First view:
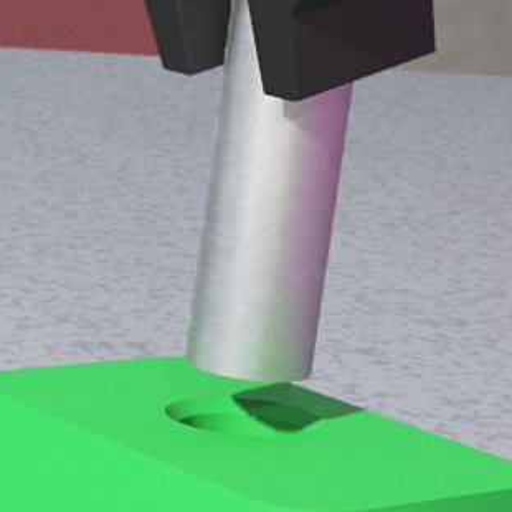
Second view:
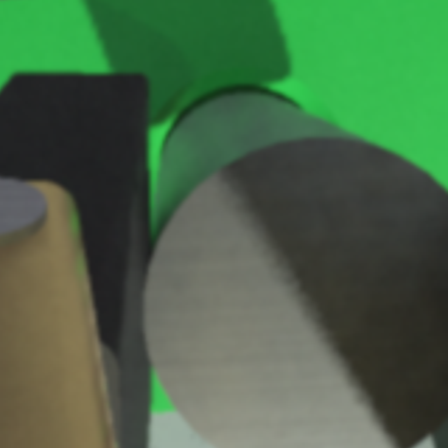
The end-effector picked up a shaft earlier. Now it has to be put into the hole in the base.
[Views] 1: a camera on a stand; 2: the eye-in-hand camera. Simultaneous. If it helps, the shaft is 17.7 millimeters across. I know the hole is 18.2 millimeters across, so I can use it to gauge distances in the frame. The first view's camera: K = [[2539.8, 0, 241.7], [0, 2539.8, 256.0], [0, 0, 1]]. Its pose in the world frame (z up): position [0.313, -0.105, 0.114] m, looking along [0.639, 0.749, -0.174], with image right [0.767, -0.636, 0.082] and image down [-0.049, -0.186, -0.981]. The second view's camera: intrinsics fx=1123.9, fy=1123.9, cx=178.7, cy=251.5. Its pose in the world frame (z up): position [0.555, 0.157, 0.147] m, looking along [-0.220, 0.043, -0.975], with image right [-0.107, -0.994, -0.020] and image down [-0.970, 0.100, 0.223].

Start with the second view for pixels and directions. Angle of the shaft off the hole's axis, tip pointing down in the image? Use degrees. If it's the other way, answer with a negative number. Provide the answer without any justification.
3
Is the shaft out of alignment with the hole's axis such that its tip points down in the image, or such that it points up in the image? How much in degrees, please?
Down, 3°
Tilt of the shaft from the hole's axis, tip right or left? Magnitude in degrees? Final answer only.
Left, 2°
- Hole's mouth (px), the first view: x=243, y=416
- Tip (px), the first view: x=247, y=365
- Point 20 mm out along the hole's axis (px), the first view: x=255, y=274
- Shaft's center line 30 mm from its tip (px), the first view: x=277, y=151
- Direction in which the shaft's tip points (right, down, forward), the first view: [-0.14, 0.98, 0.17]
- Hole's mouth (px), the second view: x=243, y=173
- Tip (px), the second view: x=246, y=184
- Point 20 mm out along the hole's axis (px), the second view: x=252, y=208
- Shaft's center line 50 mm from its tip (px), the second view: x=308, y=294
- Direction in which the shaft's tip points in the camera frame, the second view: [-0.01, -0.18, 0.98]
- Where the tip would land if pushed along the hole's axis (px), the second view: x=243, y=173
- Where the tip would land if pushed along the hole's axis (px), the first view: x=243, y=416
